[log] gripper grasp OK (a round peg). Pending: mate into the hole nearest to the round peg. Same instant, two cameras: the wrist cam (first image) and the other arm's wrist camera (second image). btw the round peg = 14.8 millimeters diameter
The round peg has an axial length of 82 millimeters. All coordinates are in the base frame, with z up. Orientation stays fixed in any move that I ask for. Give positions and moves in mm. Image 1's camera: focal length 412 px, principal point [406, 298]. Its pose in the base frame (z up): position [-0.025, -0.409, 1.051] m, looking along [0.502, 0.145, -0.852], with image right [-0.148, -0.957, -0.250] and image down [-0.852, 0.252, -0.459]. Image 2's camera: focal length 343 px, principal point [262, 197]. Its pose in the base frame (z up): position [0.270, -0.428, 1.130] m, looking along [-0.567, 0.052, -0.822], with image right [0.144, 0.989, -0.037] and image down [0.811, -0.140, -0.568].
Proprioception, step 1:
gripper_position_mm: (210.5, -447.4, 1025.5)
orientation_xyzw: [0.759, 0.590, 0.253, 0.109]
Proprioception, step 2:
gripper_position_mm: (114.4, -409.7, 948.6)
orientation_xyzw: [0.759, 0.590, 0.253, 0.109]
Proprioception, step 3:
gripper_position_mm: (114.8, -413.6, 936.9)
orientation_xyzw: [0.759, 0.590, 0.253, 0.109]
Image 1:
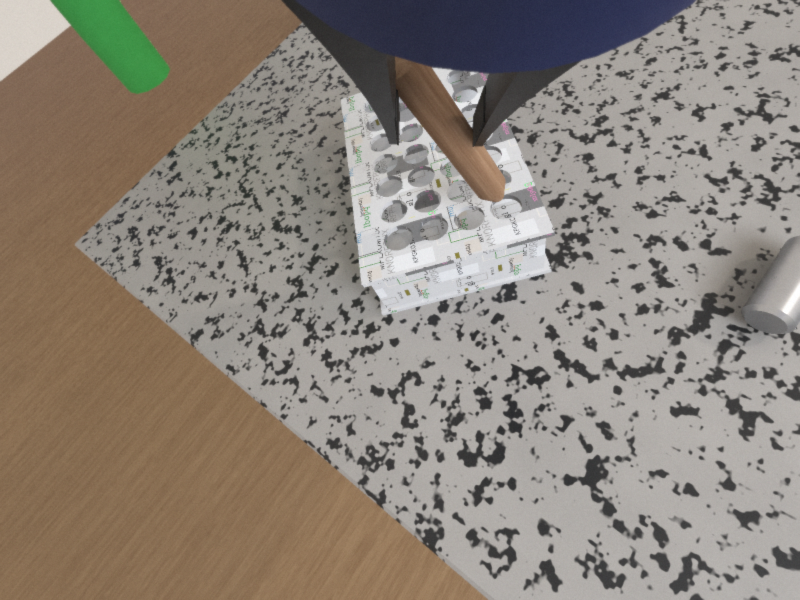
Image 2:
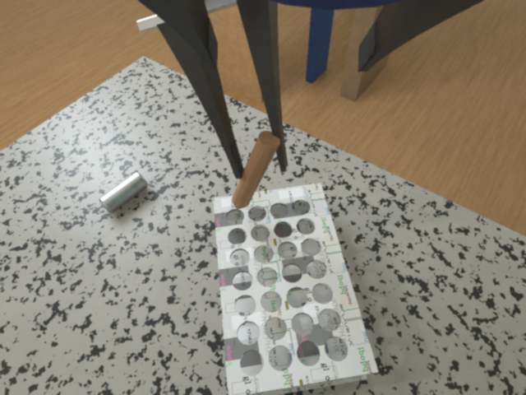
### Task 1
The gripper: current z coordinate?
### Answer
936.9 mm
